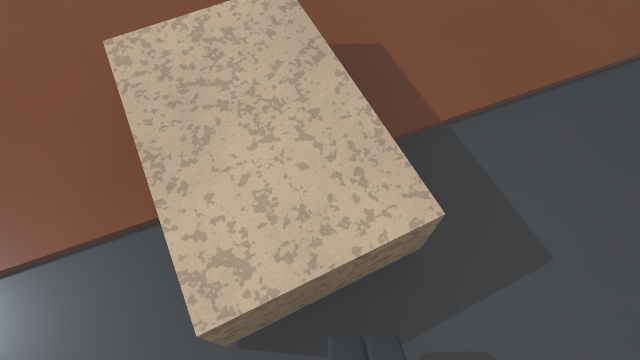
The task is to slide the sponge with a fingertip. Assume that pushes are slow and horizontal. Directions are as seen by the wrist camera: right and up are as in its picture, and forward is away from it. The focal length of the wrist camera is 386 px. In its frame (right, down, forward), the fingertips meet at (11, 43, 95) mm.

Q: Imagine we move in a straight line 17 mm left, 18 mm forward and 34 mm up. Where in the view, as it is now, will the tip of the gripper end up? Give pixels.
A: (297, 207)

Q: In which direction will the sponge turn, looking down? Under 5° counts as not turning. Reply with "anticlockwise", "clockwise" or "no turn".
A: no turn
